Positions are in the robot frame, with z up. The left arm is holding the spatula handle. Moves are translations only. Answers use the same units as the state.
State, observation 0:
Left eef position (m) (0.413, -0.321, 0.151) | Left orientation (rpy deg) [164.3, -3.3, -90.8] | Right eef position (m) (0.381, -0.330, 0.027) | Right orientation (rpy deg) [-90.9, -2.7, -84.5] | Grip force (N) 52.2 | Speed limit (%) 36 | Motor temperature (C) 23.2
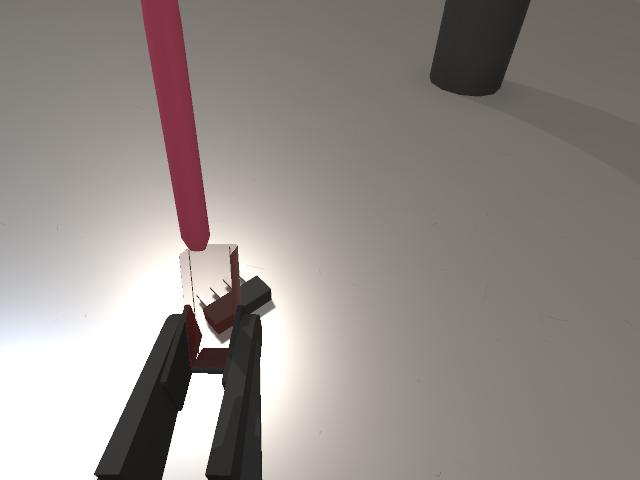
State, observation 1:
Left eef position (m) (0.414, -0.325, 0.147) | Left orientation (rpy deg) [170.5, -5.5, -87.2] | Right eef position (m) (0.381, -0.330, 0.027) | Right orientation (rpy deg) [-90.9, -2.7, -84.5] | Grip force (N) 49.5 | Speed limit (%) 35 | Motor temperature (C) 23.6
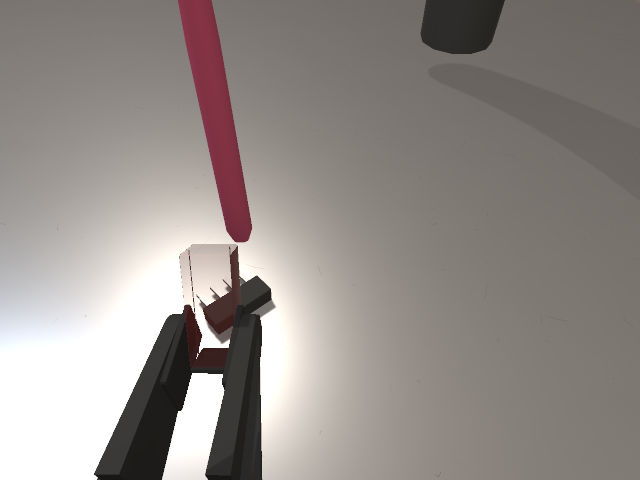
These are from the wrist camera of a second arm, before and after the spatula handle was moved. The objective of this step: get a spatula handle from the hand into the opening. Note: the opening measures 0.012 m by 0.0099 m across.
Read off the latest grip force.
49.5 N
